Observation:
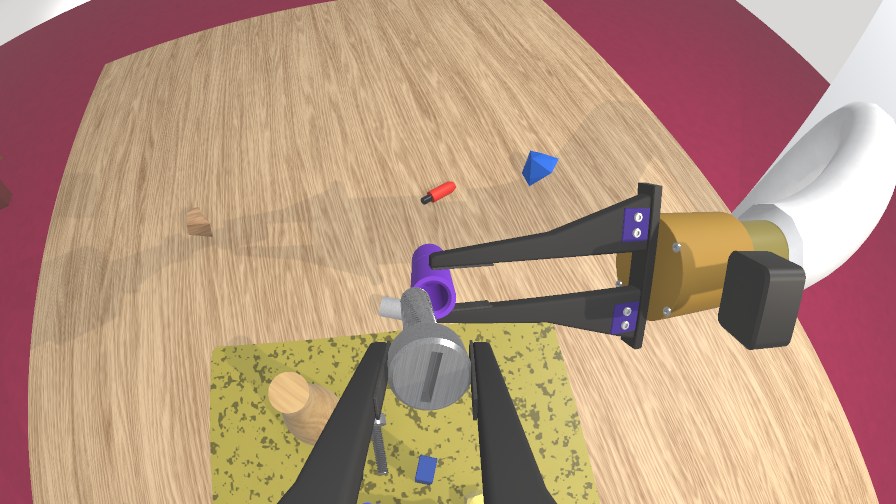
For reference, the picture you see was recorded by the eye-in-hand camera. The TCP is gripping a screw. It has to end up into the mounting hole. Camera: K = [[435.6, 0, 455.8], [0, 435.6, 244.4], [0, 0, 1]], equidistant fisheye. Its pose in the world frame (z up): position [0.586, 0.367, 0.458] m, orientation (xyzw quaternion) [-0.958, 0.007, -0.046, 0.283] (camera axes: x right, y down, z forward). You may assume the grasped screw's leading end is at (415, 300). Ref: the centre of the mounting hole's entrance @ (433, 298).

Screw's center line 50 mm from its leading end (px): (426, 357)
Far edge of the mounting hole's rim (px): (433, 312)
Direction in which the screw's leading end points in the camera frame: [-0.16, -0.21, 0.96]
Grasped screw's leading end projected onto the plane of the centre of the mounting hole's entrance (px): (415, 295)
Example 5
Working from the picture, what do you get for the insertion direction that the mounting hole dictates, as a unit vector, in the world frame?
[0.00, 0.71, -0.70]
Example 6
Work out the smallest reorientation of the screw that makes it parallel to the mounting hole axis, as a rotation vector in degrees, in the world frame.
[0, -3, -3]
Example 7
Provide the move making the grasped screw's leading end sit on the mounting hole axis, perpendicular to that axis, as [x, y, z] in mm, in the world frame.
[7.5, -0.8, -0.8]
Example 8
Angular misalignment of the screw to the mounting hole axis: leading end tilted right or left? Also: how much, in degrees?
Left, 4.0°
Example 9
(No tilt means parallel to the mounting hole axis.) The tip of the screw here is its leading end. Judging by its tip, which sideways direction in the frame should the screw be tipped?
Right
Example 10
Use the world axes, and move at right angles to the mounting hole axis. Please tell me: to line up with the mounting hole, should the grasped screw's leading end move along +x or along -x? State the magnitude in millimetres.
+x, 8 mm
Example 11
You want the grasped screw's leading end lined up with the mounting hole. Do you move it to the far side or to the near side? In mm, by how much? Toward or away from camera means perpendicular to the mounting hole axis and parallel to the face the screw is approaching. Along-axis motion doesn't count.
Far side, 2 mm
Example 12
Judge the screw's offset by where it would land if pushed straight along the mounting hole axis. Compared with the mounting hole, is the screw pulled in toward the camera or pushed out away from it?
Pulled in
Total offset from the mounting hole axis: 8 mm
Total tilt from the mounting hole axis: 4.0°
